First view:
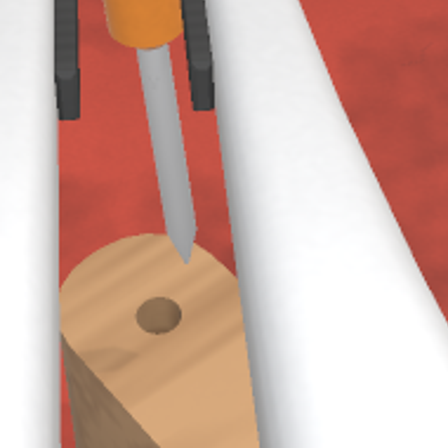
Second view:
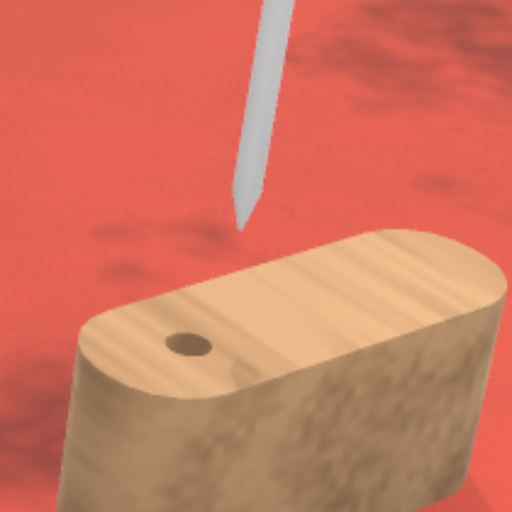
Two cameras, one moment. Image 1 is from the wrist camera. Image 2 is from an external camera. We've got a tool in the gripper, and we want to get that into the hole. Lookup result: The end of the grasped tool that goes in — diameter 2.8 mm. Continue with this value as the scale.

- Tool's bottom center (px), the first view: (186, 262)
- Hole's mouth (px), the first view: (158, 315)
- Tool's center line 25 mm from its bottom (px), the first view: (153, 54)
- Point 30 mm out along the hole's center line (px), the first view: (134, 80)
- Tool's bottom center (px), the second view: (240, 229)
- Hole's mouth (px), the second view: (188, 344)
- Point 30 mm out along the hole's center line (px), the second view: (232, 58)
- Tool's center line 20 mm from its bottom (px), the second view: (272, 41)
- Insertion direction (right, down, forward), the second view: [-0.15, 0.86, 0.50]
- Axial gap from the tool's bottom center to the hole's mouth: 11 mm
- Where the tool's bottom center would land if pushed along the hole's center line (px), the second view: (224, 329)
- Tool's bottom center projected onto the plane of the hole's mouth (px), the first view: (194, 345)
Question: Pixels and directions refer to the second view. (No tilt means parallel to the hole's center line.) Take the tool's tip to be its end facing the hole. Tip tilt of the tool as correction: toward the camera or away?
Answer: As correction, the tip should be tilted 3° toward the camera.
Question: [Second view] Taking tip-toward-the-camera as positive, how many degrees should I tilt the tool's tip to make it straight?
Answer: 3 degrees
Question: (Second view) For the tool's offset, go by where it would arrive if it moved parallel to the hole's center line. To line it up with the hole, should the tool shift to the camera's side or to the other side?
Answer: the camera's side
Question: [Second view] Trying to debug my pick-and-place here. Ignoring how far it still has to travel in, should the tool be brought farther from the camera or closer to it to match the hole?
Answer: Closer
